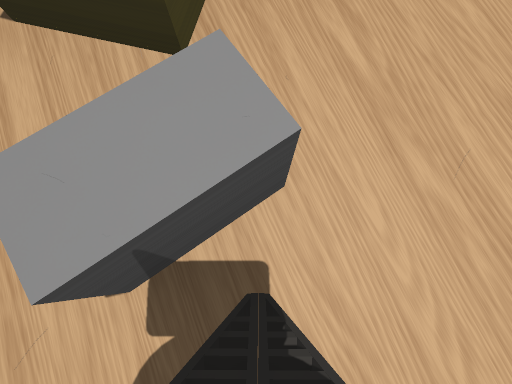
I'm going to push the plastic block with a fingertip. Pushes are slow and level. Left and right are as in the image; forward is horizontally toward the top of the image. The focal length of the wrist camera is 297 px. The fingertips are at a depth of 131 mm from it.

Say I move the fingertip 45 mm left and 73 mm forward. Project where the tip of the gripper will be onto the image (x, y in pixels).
(168, 150)

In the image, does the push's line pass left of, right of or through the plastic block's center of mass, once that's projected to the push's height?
Right of it

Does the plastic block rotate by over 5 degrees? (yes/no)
yes
